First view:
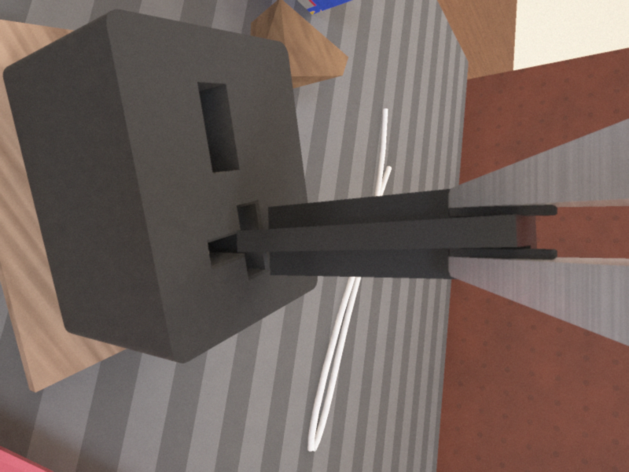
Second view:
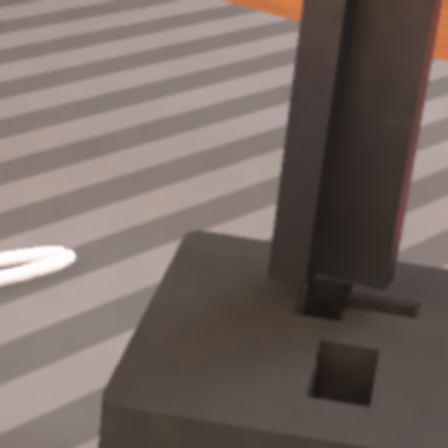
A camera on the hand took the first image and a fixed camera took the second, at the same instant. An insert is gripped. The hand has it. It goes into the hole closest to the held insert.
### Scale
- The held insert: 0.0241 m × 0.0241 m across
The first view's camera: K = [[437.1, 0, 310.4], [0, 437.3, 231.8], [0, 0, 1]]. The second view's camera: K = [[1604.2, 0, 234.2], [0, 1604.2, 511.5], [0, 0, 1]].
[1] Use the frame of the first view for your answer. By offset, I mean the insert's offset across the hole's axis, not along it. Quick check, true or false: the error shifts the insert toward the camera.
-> False
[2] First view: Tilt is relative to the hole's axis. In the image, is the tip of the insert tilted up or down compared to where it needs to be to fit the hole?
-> down
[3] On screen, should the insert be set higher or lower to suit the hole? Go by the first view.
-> lower
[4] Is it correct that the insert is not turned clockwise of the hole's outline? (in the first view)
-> No
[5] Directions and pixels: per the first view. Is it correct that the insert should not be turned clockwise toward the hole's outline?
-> Yes
